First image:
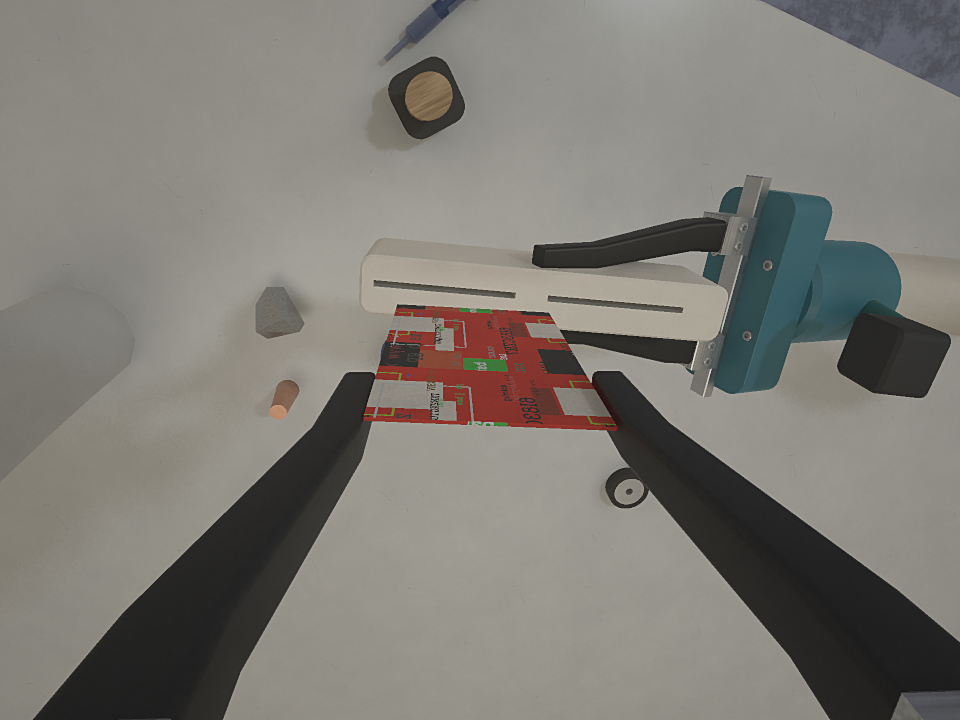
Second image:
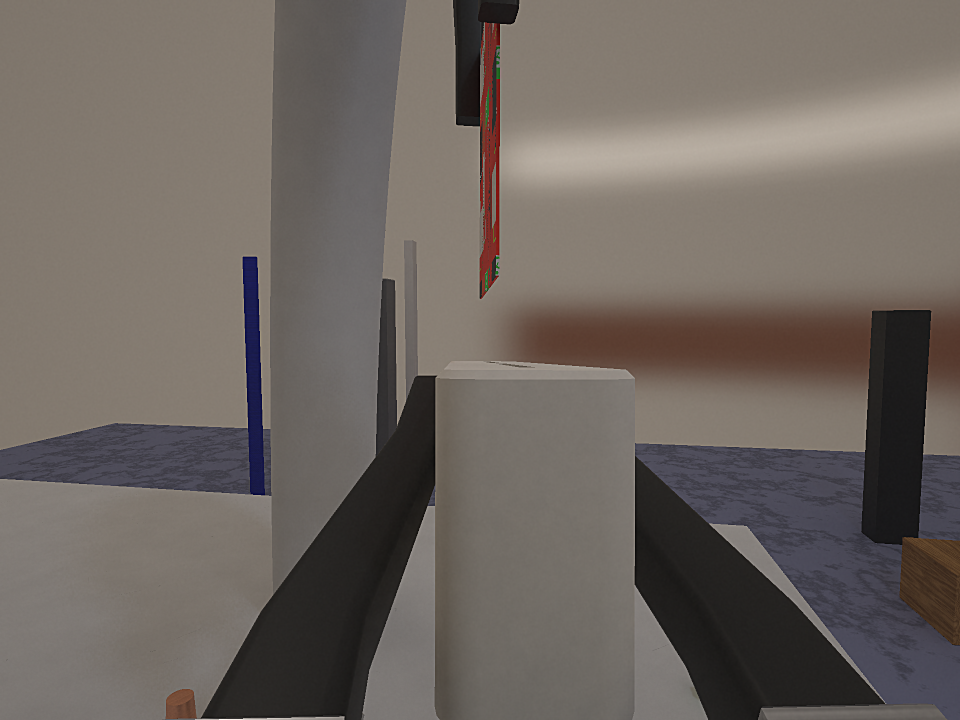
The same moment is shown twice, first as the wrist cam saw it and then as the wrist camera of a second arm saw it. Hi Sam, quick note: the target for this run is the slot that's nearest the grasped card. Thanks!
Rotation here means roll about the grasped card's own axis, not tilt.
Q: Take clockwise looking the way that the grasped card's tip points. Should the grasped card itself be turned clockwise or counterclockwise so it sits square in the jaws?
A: Counterclockwise
